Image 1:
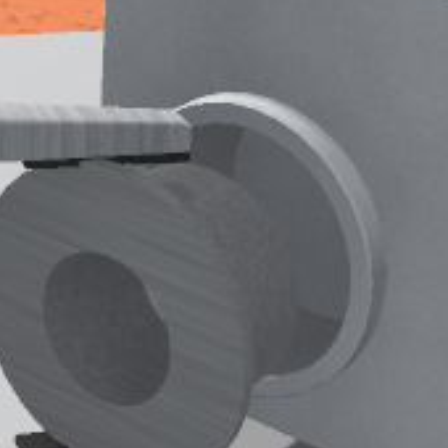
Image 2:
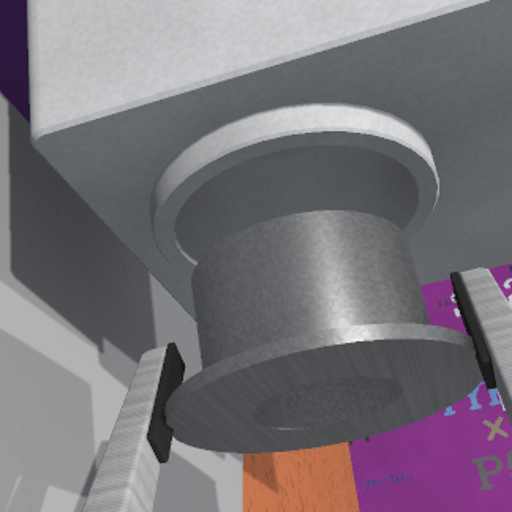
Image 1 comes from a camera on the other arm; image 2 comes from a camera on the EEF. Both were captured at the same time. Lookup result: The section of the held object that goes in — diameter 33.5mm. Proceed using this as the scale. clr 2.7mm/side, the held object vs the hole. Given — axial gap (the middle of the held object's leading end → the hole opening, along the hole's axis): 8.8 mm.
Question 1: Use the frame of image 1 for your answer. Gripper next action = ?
It's lined up and straight, so push it straight in.
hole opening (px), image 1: (238, 256)
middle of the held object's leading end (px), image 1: (199, 279)
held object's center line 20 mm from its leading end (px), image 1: (112, 326)
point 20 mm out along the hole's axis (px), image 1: (155, 300)
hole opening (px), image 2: (297, 222)
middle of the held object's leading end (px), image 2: (300, 271)
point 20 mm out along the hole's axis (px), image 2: (320, 337)
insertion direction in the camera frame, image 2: [-0.16, -0.90, 0.42]
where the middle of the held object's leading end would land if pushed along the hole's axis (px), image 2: (291, 222)
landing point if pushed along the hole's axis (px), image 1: (234, 260)
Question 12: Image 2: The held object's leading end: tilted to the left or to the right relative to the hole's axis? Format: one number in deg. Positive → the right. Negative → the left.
0
